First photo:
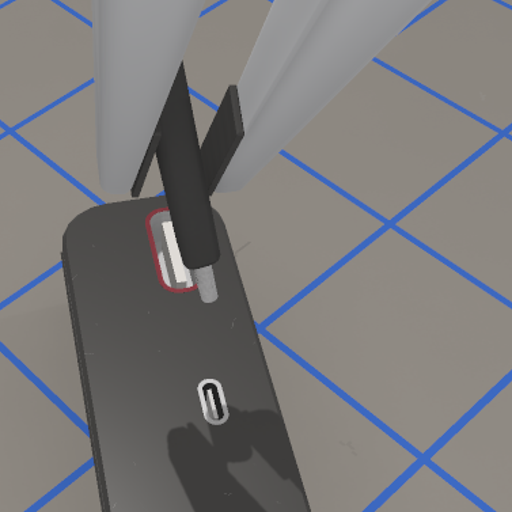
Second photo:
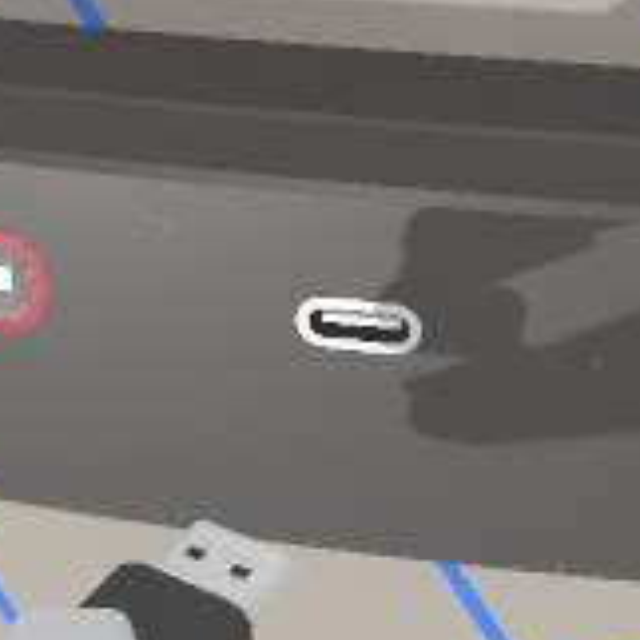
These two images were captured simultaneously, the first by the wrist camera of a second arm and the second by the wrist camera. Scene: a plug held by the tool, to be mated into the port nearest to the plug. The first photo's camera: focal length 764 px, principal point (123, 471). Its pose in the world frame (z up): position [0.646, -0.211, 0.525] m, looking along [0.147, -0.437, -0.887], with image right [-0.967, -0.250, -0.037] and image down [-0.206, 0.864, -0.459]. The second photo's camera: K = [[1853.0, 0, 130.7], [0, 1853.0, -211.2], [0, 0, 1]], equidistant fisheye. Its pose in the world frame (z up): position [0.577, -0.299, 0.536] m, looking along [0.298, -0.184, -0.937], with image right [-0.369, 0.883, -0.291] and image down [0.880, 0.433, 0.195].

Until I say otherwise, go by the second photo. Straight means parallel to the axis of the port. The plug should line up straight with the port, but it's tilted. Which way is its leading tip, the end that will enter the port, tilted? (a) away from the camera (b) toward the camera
b
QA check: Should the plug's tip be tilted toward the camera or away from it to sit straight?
The tip should be tilted 16.0° away from the camera.
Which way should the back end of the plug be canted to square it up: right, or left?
It should be canted right.
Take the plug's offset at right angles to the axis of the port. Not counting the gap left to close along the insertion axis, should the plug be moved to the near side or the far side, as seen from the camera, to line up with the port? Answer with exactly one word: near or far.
near
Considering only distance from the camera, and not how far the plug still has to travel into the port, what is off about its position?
It is too far from the camera
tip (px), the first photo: (207, 289)
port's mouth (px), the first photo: (213, 401)
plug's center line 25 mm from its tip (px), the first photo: (173, 133)
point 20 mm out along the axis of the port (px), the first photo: (221, 337)
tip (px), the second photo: (245, 546)
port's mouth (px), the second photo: (358, 325)
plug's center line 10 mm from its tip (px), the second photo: (162, 635)
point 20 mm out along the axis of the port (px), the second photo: (308, 449)
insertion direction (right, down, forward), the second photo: [0.29, -0.19, 0.94]
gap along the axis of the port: 30 mm
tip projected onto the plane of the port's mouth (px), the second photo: (330, 349)
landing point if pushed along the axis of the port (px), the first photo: (197, 393)
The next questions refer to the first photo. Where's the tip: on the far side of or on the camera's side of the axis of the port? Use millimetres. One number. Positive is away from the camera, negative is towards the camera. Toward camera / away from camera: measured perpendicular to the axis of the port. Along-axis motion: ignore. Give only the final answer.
1
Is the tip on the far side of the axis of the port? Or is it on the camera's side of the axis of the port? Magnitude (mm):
far side, 1 mm
